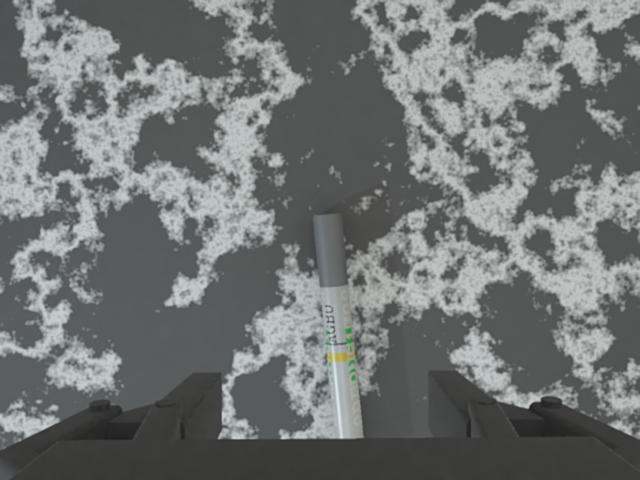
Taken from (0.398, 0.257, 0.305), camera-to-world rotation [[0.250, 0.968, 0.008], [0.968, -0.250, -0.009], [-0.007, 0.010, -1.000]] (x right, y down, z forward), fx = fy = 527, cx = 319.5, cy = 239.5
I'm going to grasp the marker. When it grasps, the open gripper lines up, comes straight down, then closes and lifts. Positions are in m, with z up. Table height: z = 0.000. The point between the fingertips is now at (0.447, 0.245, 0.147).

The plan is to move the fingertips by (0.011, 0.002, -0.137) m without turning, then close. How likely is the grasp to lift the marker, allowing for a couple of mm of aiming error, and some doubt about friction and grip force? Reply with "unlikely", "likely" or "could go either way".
could go either way
